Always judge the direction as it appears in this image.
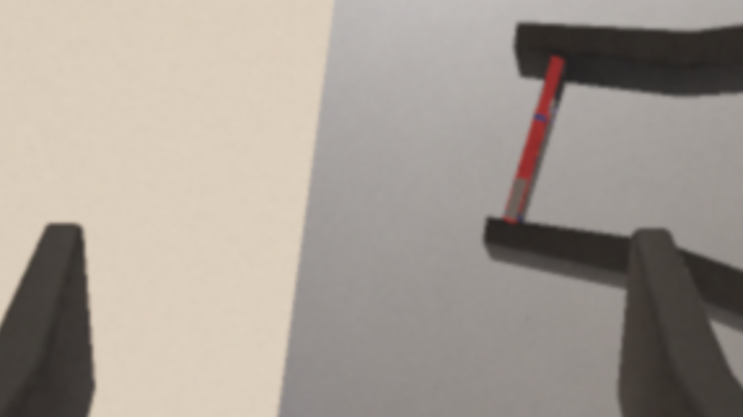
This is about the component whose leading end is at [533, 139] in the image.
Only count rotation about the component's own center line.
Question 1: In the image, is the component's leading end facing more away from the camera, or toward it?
Toward
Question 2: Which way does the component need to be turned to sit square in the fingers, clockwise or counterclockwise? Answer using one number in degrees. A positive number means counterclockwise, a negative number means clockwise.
8
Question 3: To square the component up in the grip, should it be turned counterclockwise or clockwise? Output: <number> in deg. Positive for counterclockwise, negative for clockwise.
8
